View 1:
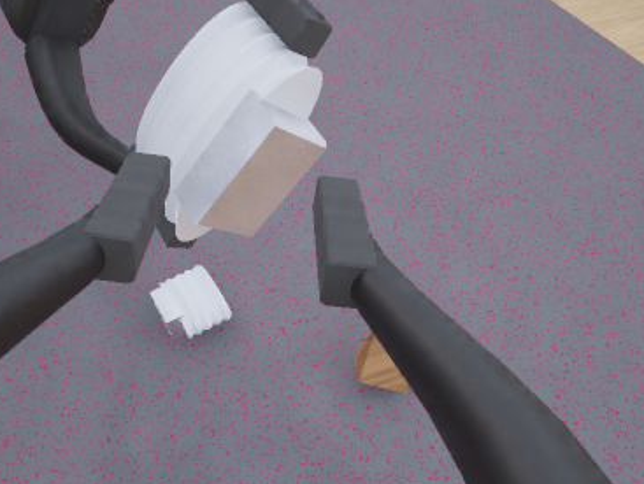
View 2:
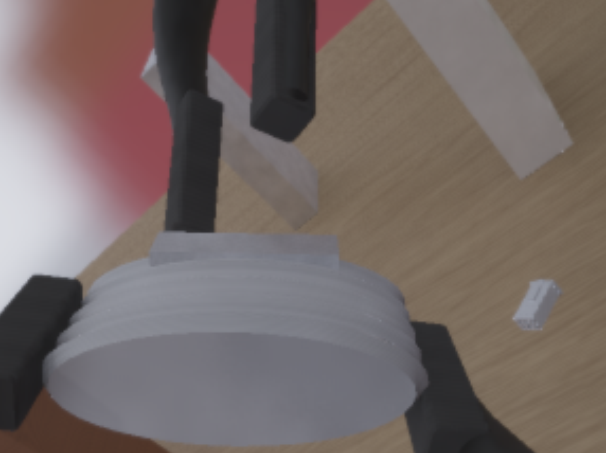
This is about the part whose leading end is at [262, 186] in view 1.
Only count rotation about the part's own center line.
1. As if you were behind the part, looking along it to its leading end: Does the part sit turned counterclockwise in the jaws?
Yes
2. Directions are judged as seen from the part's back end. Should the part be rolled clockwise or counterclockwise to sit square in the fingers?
Clockwise
